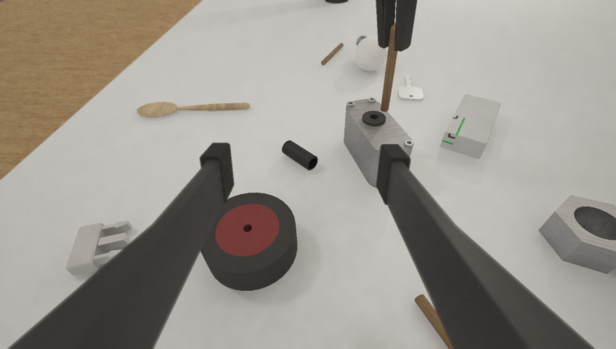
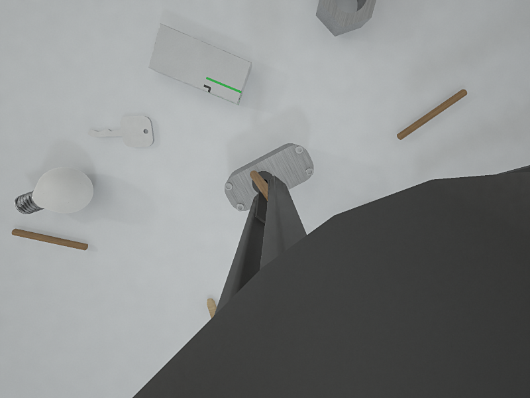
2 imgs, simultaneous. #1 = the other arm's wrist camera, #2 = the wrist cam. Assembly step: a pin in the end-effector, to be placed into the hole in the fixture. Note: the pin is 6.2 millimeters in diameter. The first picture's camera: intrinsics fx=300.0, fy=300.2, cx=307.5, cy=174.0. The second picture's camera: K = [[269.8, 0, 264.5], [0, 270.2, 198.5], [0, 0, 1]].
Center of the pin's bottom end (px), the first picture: (384, 109)
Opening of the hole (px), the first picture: (374, 116)
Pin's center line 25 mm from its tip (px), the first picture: (388, 82)
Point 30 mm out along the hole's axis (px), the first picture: (379, 80)
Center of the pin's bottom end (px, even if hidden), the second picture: (253, 174)
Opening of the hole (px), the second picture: (263, 183)
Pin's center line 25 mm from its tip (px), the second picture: (259, 181)
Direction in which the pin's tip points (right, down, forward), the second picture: [-0.19, -0.28, 0.94]
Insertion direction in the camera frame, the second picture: [-0.03, -0.25, 0.97]
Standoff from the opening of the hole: 2.4 mm
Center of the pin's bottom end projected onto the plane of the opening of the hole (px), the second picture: (253, 173)
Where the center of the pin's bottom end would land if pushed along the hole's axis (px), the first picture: (384, 112)
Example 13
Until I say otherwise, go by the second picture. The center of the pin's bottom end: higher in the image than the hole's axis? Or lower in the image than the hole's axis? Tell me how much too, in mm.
Higher, 7.3 mm
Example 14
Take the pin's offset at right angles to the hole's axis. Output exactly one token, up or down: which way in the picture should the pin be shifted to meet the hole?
down
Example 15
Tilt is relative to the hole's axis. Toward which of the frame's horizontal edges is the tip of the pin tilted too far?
Toward the top edge
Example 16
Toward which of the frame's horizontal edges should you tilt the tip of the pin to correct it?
Toward the bottom edge
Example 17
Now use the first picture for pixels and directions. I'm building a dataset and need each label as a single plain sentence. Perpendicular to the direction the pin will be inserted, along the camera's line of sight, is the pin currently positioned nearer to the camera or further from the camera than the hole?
It is positioned further from the camera.
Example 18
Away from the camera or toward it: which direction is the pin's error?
Away from the camera.
